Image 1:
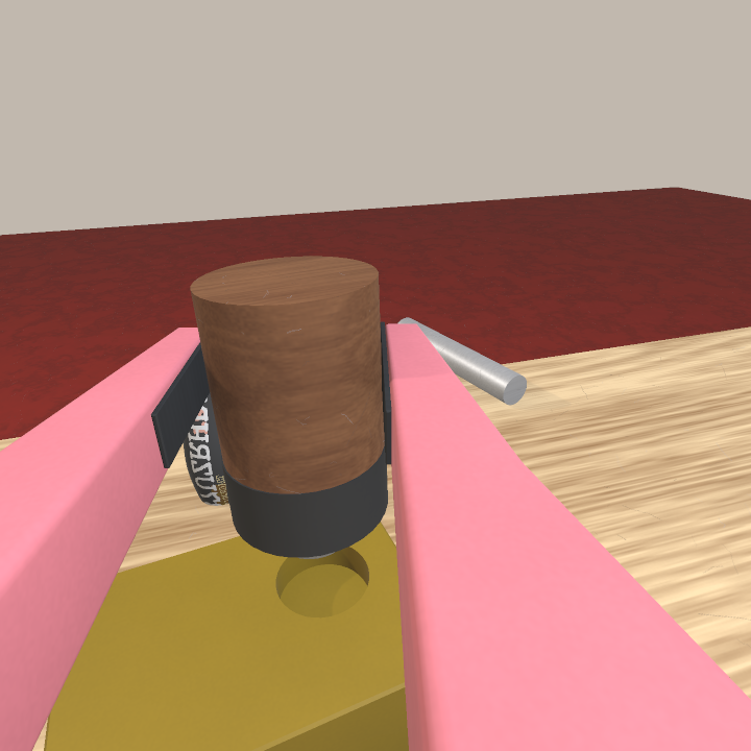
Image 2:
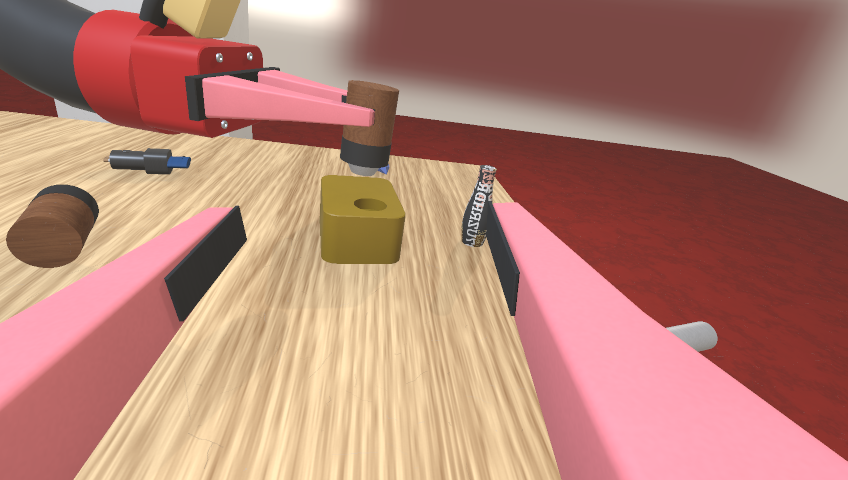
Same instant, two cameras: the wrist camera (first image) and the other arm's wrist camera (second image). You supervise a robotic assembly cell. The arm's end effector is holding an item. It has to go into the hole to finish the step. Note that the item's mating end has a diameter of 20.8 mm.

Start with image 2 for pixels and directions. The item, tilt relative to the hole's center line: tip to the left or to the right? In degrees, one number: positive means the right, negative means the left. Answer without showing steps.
-3
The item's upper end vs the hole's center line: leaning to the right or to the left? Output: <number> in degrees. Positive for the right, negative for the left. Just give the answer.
3
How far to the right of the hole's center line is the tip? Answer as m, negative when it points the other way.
-0.007
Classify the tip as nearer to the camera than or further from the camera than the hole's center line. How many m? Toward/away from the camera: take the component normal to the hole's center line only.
further, 0.002 m
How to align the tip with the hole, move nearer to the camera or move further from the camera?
nearer
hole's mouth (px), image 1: (322, 576)
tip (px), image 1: (314, 531)
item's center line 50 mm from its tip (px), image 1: (289, 308)
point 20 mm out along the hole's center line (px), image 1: (317, 514)
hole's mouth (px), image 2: (370, 204)
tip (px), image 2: (362, 172)
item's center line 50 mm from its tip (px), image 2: (372, 95)
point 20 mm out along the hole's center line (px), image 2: (373, 176)
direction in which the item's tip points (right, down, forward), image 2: [-0.18, 0.89, 0.42]
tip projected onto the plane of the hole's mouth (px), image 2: (360, 202)
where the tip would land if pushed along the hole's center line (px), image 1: (321, 602)
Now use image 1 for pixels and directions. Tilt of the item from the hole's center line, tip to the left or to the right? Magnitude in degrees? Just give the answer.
right, 1°
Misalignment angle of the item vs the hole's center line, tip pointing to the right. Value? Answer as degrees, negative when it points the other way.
1
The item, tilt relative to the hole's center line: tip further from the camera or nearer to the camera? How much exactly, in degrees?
nearer, 2°
